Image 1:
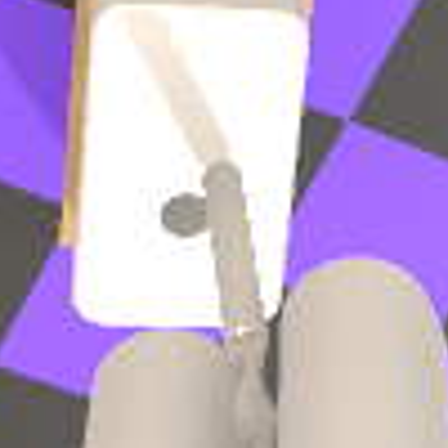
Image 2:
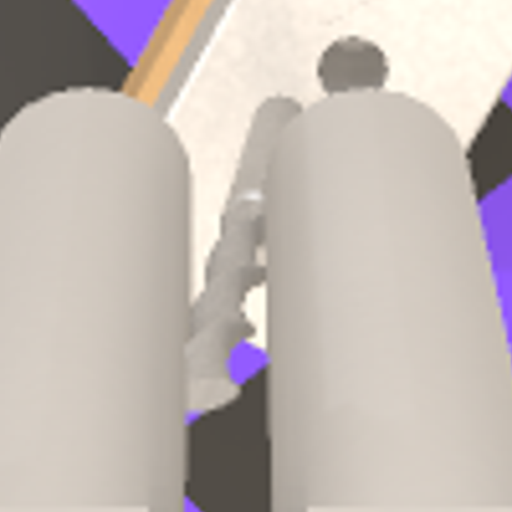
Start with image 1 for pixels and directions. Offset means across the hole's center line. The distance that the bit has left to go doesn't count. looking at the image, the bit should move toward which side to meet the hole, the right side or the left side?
the left side
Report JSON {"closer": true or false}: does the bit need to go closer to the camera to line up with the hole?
{"closer": false}
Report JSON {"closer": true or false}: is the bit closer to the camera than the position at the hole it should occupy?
{"closer": true}
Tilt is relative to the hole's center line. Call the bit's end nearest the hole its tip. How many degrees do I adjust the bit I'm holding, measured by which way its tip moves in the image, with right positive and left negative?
4°
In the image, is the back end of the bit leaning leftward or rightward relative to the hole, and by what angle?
Rightward, 4°
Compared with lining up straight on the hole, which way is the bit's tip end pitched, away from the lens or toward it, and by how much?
Toward the lens, 2°
